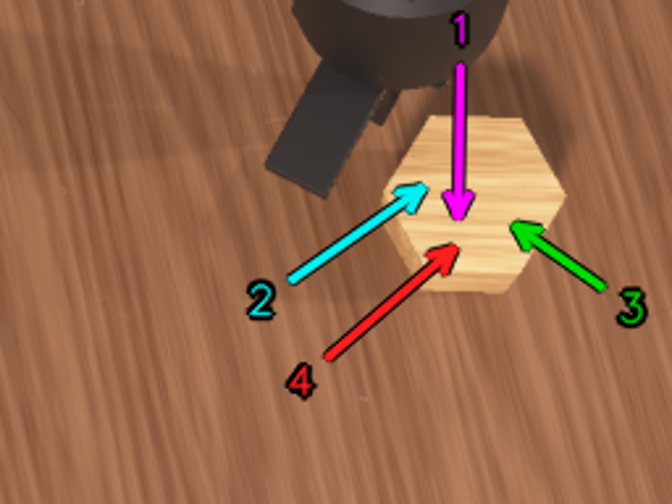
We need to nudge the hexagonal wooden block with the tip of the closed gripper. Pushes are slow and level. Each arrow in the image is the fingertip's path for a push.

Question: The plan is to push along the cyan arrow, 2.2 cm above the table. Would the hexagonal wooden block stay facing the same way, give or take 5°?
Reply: No.

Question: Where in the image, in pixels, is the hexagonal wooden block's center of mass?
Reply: (468, 208)
